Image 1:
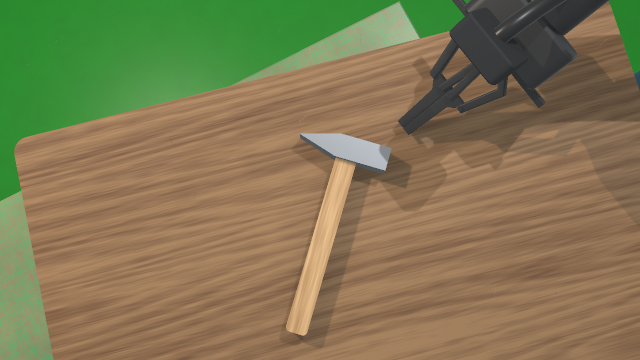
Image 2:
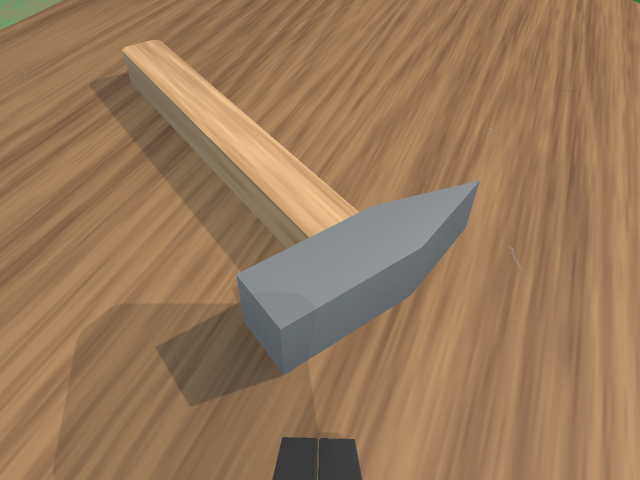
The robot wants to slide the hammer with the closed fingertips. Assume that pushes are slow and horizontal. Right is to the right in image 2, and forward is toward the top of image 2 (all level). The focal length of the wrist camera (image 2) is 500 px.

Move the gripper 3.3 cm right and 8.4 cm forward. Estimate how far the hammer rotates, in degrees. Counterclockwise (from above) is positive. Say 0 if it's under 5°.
15

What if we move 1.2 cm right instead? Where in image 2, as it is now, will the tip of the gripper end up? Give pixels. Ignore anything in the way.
(368, 455)
